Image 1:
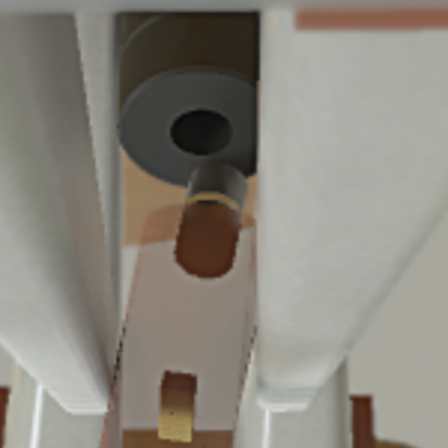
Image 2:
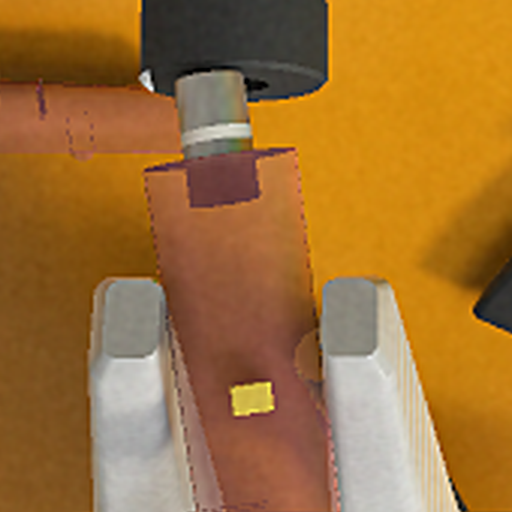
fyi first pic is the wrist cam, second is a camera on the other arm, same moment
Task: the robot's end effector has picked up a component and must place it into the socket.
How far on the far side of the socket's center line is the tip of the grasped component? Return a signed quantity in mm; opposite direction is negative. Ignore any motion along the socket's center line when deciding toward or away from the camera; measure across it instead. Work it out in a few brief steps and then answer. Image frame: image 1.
Image 1: leading end at (219, 183), socket at (201, 132)
Image 2: leading end at (208, 77), socket at (233, 85)
Let g be the gap along the axis, d the offset away from image 1's camera, and s the offset to the right in image 1
s ≈ 1.5 mm
In image 1 it looks 4.2 mm out along the axis: 0.69 g + 0.72 d = 4.2
In image 2 it looks -0.6 mm out along the axis: 0.98 g - 0.2 d + 0.01 s = -0.6
Solving: g = 0.5 mm, d = 5.4 mm
Answer: 5.4
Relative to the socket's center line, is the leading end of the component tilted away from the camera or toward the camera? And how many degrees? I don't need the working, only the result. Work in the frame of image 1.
away, 3 deg
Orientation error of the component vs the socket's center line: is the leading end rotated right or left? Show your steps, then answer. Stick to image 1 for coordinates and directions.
Leading end at (219, 183)
20 mm back along its center line: (183, 356)
If it were straight, that would be at (220, 366)
The difference has a component of 36.3 px left
At about 12.76 px/mm, that's 36.3 / 12.76 = 2.8 mm
Its back end leans asin(2.8 / 20) = 8° that way, so its leading end points right
Answer: right
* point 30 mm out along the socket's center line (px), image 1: (200, 420)
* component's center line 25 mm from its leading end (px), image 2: (257, 434)
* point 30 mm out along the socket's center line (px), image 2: (231, 506)
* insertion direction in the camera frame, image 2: [0.00, -0.96, 0.26]
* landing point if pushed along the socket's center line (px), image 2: (208, 70)
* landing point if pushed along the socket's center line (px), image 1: (219, 179)
